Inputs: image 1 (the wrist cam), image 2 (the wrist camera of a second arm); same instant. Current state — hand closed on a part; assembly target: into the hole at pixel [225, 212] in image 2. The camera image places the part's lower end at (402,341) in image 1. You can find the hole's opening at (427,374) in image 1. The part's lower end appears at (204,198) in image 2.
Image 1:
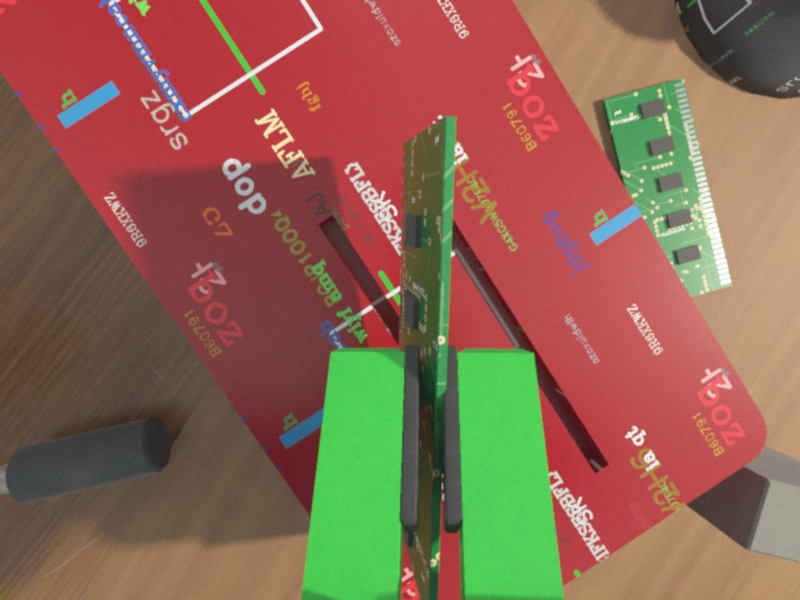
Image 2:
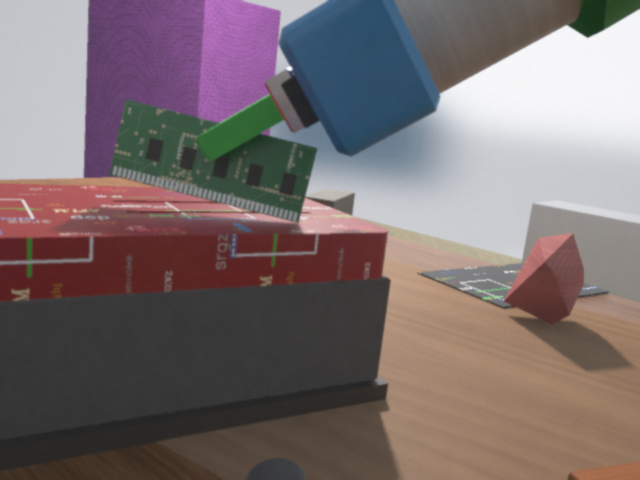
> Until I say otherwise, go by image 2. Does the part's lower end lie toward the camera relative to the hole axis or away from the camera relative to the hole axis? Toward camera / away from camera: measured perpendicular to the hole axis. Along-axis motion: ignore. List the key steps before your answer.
Image 2: leading end at (204,198), hole at (225,212)
Image 1: leading end at (402,341), hole at (427,374)
Let g be the gap along the axis, d the offset away from image 2's camera, and s the offset to the right in image 2
s ≈ -9.3 mm
In image 2 it looks 4.7 mm out along the axis: 0.98 g + 0.18 d = 4.7
In image 1 it looks -1.5 mm across the axis (right is positive): 0.96 d - 0.26 s = -1.5
Solving: g = 5.5 mm, d = -4.1 mm
=> toward
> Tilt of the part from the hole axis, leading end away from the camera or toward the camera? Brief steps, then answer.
If it were straight, the part would be seen about 80° from end-on
It's seen about 86° from end-on
Its back end leans 86 - 80 = 6° away from the camera, so its leading end points toward the camera
=> toward
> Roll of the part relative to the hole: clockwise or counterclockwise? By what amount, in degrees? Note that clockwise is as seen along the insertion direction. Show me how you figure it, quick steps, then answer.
Across its leading end, its midline runs from (113,175) to (294,222)
Matched to the hole, that would run from (110,178) to (283,216)
So it's rolled about 33° clockwise
=> clockwise, 33 deg
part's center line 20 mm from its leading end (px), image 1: (423,372)
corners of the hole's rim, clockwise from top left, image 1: (317,224), (332,214), (530,516), (516,526)
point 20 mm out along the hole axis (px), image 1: (438,396)
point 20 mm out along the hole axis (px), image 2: (229,164)
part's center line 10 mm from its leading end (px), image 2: (209,175)
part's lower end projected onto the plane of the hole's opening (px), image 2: (203,212)
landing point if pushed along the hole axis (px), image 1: (401,337)
